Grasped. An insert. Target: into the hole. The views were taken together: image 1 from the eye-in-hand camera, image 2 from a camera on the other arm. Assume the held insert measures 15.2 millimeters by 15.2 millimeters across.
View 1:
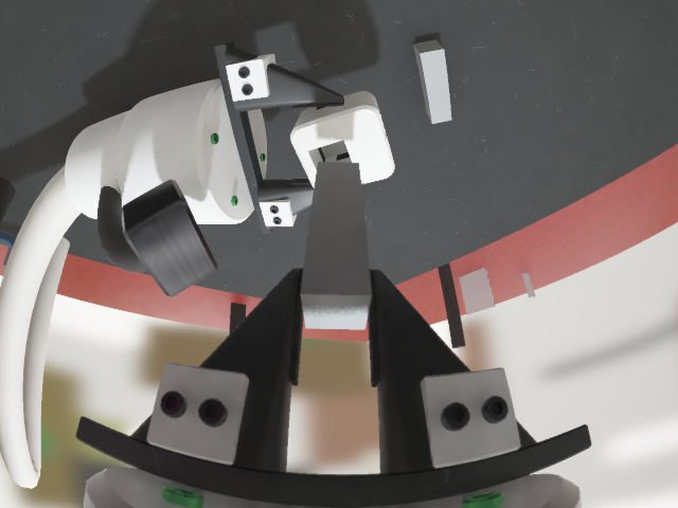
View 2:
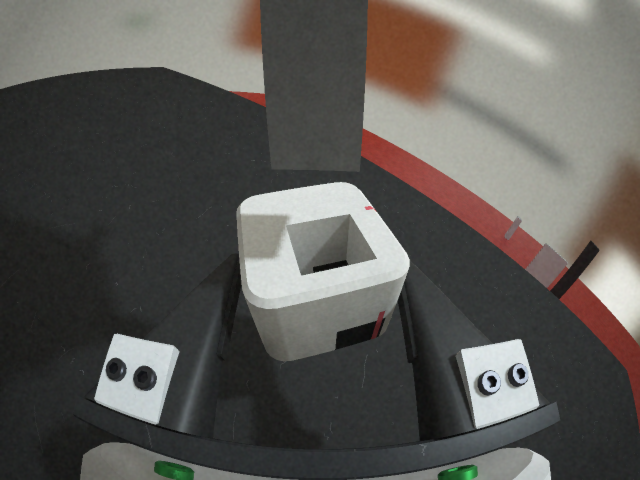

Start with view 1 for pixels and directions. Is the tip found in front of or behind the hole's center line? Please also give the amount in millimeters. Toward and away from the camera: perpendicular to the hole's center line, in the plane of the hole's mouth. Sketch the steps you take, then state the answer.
View 1: tip at (338, 179), hole at (332, 161)
View 2: tip at (318, 153), hole at (328, 240)
Let g be the gap along the axis, d the offset away from view 1's camera, and s the offset to the right in view 1
s ≈ 3.3 mm
In view 1 it looks 6.6 mm out along the axis: 0.46 g + 0.89 d - 0.02 s = 6.6
In view 2 it looks 16.9 mm out along the axis: 0.74 g - 0.09 d + 0.67 s = 16.9
Solving: g = 19.5 mm, d = -2.6 mm
Answer: in front, 2.6 mm
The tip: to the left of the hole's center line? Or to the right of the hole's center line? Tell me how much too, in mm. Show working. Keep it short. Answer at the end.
Tip at (338, 179), hole at (332, 161)
Gap along the axis ≈ 19.5 mm
Pushed straight in, it lands at (340, 157)
Its miss has a component of 7.5 px to the right
Scale that way ≈ 2.27 px/mm
Offset = 7.5 / 2.27 = 3.3 mm
Answer: right, 3.3 mm
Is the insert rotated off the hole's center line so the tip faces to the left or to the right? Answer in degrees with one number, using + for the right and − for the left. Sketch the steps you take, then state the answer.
Tip at (338, 179)
50 mm back along its center line: (336, 283)
If it were straight, that would be at (329, 283)
The difference has a component of 7.0 px to the right
At about 3.96 px/mm, that's 7.0 / 3.96 = 1.8 mm
Its rear end leans asin(1.8 / 50) = 2° that way, so its tip points to the left
Answer: -2
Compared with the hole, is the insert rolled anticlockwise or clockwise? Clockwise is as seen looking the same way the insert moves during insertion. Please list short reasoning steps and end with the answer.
Across its tip, its midline runs from (318, 179) to (357, 180)
Matched to the hole, that would run from (319, 185) to (357, 174)
So it's rolled about 20° clockwise
Answer: clockwise
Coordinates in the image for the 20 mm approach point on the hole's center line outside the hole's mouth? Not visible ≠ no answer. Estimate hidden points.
(328, 185)
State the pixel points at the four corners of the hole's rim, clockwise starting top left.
(307, 151), (343, 140), (355, 171), (321, 181)
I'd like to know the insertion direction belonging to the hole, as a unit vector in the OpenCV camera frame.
[0.04, -0.72, 0.69]
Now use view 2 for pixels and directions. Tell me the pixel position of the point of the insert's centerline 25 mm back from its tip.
(317, 23)
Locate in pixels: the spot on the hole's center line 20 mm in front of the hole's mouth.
(329, 159)
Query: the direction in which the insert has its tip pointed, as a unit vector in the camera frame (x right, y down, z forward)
[0.00, 0.77, 0.64]
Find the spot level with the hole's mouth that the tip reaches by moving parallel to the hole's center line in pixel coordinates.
(319, 230)
